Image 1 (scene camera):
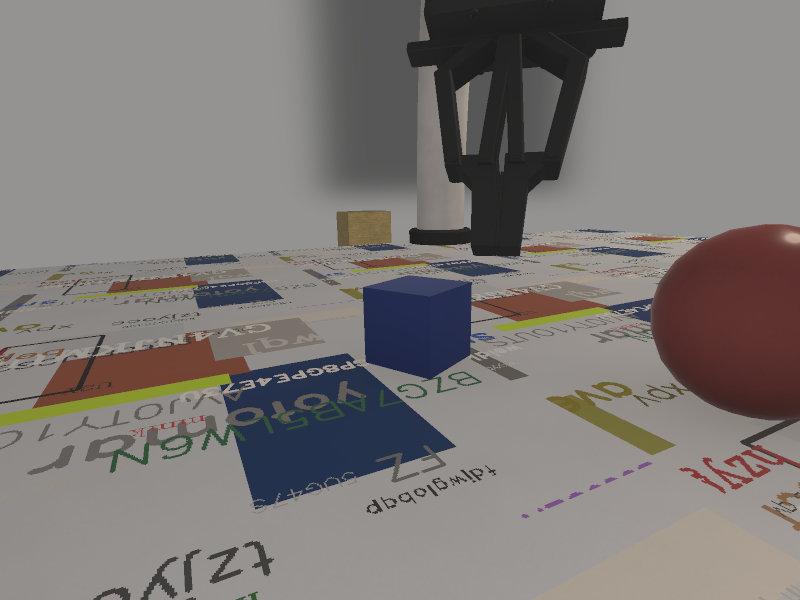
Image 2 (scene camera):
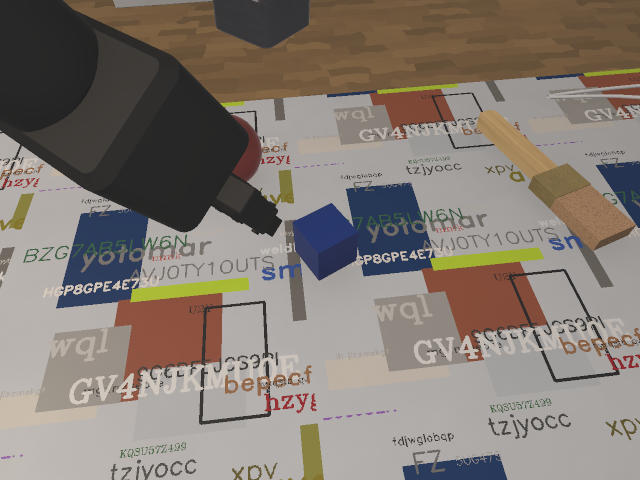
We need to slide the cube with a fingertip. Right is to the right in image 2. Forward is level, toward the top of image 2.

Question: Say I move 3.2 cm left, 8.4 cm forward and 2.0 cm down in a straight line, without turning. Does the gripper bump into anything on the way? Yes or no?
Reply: Yes
